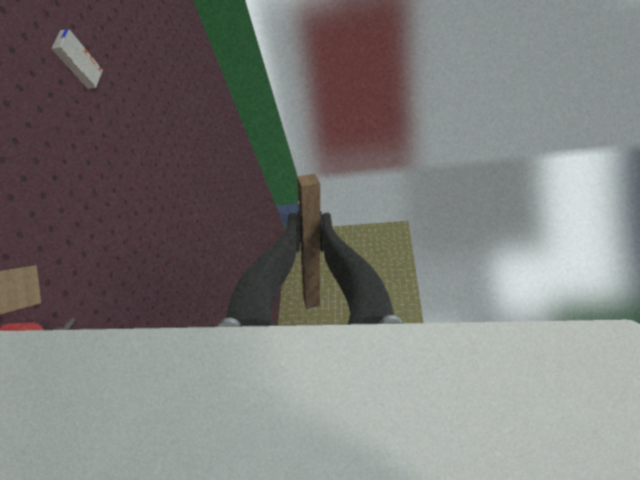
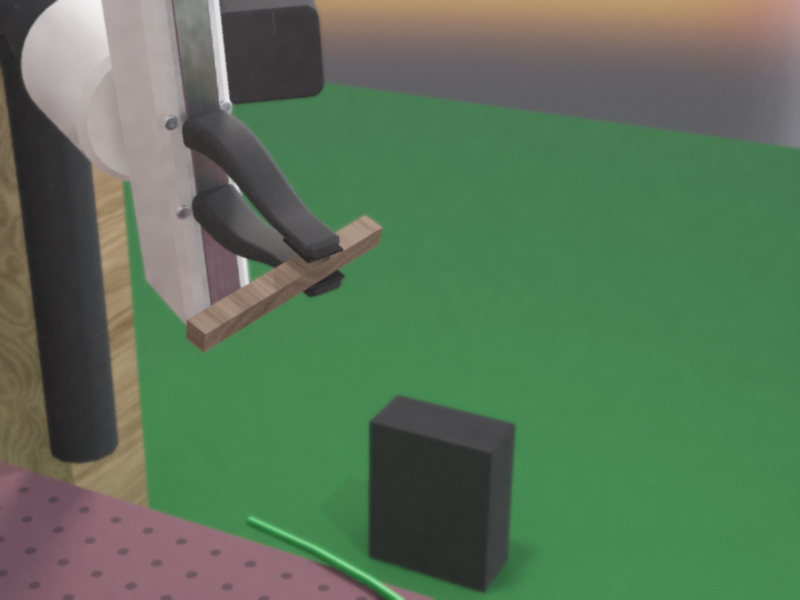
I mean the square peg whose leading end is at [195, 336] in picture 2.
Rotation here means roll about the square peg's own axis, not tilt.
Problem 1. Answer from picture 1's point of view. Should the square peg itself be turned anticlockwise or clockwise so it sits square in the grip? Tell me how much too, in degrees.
clockwise, 15 degrees
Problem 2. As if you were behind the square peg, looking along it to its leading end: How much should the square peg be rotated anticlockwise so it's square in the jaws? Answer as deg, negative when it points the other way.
-15
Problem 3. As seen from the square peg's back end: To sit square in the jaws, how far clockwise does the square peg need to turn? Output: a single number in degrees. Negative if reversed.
15
